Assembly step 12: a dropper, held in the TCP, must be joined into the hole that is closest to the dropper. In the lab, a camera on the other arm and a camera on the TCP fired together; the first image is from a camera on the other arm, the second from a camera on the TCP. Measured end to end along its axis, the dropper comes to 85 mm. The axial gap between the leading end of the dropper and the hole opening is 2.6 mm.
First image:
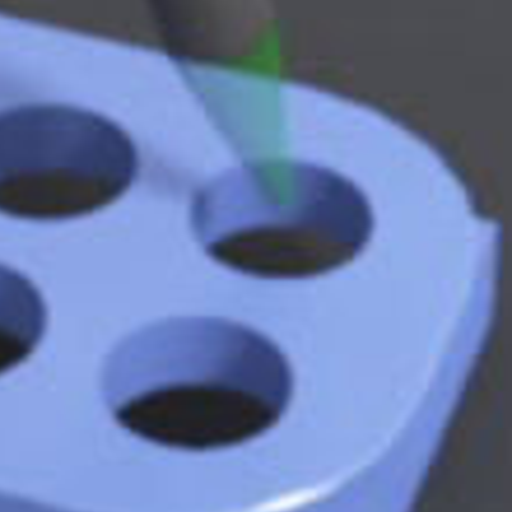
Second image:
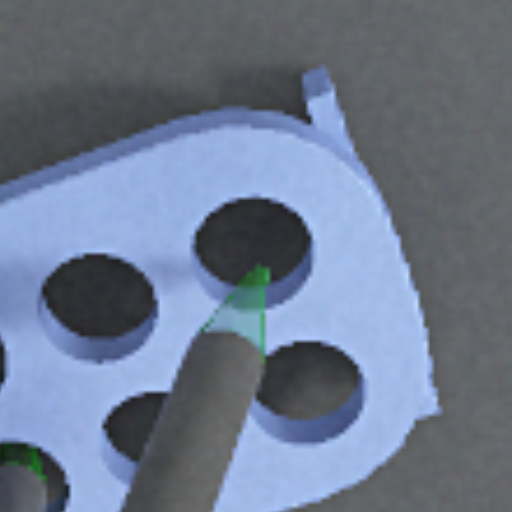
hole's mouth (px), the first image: (281, 218)
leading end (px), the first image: (281, 203)
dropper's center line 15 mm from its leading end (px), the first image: (229, 60)
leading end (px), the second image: (259, 271)
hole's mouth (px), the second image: (252, 255)
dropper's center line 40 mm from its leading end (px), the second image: (178, 480)
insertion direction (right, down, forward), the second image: [0.05, -0.54, 0.84]
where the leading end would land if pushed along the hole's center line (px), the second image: (258, 263)
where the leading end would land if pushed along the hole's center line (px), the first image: (280, 229)
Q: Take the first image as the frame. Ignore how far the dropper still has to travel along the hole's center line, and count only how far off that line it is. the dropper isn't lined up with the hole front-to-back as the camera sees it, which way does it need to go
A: back, away from the camera
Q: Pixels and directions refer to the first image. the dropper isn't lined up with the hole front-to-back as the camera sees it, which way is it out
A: forward, toward the camera
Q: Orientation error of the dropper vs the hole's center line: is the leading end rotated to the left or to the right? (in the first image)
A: right
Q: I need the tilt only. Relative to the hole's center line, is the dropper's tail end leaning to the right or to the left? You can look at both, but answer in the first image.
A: left
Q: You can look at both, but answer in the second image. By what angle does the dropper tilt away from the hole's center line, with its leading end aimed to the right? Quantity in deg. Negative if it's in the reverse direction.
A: 14.3
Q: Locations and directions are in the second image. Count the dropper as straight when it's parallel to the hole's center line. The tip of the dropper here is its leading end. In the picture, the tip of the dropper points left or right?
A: right
